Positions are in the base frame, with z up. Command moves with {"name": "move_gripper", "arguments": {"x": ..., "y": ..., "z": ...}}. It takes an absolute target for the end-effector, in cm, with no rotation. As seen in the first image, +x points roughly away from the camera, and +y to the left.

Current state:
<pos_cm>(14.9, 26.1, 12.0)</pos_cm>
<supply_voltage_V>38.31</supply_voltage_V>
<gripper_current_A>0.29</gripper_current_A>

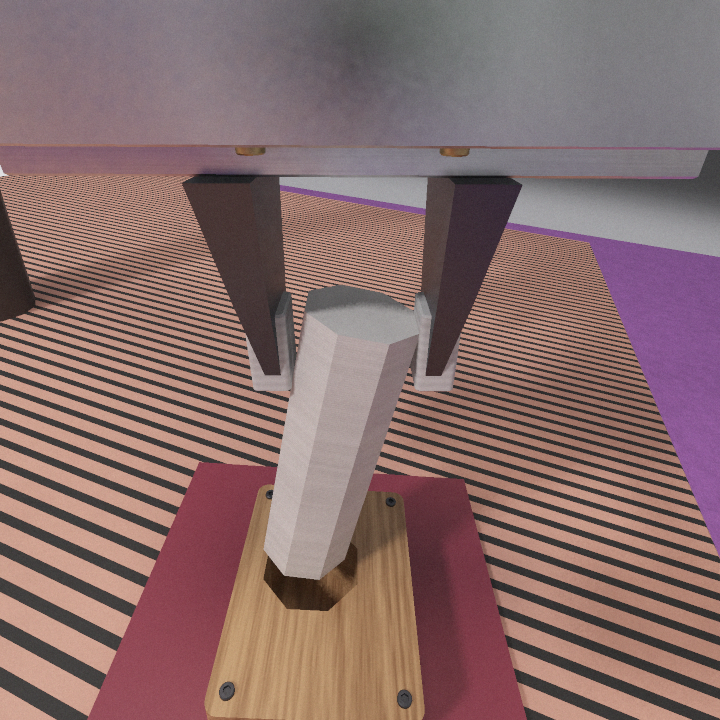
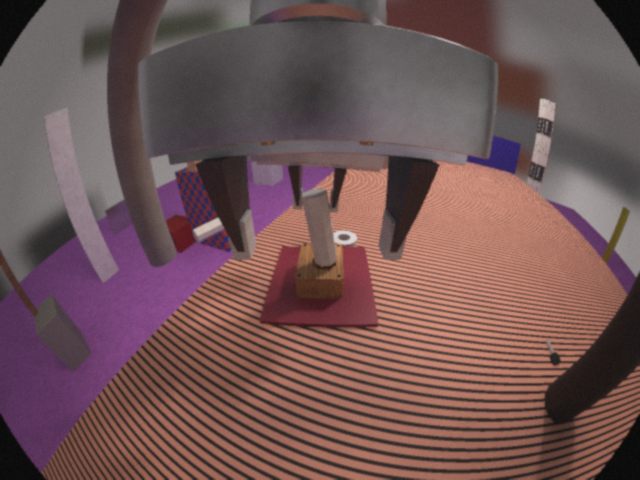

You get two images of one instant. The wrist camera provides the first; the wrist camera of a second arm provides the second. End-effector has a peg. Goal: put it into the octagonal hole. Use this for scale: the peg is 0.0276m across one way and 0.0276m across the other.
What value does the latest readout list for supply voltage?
38.31 V
